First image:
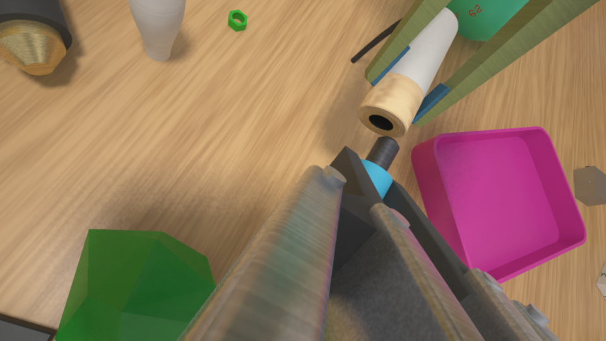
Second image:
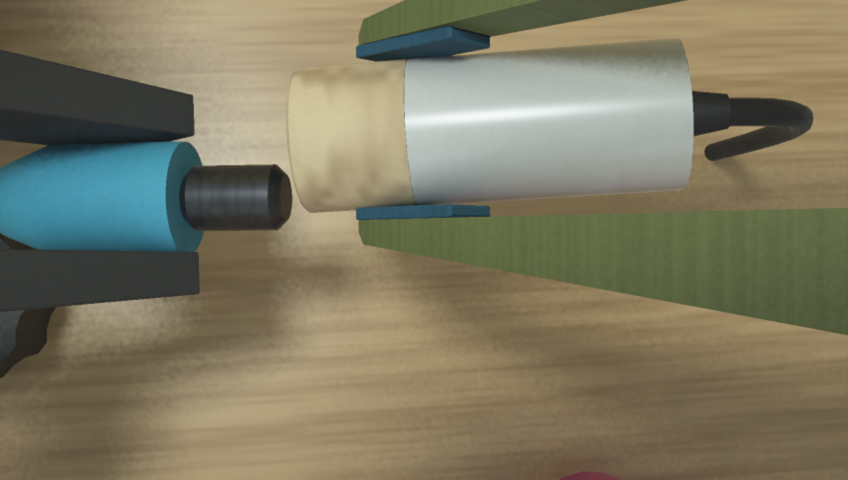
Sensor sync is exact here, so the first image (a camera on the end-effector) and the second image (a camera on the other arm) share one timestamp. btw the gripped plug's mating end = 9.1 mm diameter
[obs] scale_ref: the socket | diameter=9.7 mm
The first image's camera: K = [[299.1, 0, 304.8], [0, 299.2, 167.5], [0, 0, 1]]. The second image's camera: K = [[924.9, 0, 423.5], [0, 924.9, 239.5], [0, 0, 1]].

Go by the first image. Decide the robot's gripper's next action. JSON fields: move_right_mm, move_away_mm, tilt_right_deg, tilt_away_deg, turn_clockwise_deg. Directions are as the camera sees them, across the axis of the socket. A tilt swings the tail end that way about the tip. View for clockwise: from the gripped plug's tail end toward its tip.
{"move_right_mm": -6.1, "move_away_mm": -4.2, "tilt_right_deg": 3, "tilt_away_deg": 1, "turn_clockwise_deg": 0}

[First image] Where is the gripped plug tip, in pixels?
(389, 141)

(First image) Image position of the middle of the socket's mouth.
(380, 122)

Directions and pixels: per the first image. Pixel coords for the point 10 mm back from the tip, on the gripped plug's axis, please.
(377, 162)

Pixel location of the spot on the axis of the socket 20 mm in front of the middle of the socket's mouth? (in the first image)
(356, 168)

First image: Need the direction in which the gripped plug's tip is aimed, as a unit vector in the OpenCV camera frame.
[0.53, -0.81, 0.25]

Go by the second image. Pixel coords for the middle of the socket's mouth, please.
(304, 141)

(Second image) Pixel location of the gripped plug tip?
(286, 197)

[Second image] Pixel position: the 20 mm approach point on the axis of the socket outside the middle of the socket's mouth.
(162, 151)

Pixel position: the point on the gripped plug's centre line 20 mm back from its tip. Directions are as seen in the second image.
(146, 199)

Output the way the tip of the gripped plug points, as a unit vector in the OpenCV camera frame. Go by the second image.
[0.99, -0.01, -0.11]

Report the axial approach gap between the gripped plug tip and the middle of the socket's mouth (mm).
3

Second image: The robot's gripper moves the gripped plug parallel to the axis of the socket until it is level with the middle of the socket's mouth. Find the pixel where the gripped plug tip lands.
(308, 195)

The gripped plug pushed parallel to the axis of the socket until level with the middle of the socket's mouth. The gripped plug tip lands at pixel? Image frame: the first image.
(393, 134)
